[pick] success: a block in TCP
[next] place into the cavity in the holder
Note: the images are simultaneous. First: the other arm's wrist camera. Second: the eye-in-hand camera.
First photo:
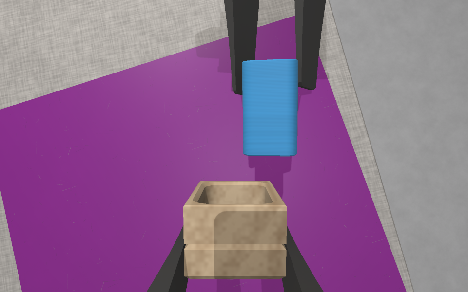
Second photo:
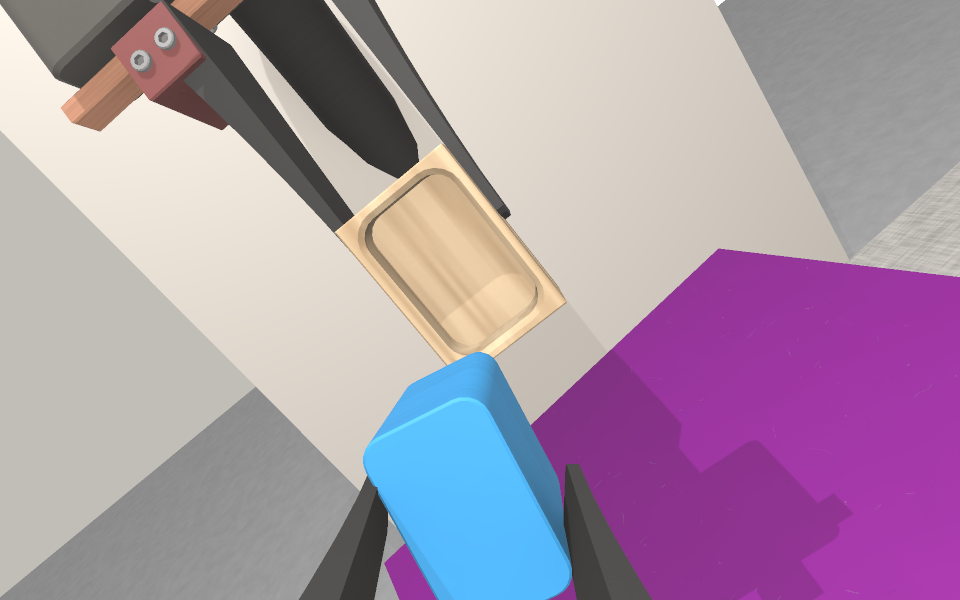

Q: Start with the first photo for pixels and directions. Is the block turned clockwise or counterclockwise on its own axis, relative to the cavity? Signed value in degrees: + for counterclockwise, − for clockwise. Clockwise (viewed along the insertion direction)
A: -10.8
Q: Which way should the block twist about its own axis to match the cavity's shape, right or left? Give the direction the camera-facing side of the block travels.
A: right
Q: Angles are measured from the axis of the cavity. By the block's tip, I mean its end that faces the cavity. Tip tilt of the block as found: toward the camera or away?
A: As found, the tip is tilted 4.7° away from the camera.
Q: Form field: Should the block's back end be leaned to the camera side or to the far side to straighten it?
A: The back end should be leaned 4.7° to the far side.
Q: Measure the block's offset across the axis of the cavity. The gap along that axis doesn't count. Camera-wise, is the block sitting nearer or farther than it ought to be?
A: farther
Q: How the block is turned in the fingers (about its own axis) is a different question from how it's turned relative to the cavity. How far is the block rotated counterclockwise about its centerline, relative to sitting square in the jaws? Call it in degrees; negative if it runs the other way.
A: 27.9
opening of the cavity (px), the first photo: (235, 190)
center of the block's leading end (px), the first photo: (272, 149)
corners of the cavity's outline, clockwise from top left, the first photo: (205, 182), (264, 182), (275, 203), (194, 203)
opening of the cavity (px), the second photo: (451, 267)
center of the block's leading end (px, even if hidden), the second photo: (481, 441)
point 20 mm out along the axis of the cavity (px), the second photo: (445, 282)
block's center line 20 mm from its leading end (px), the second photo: (475, 475)
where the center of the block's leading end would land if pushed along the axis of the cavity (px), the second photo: (482, 420)
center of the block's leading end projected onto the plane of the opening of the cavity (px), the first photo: (272, 177)
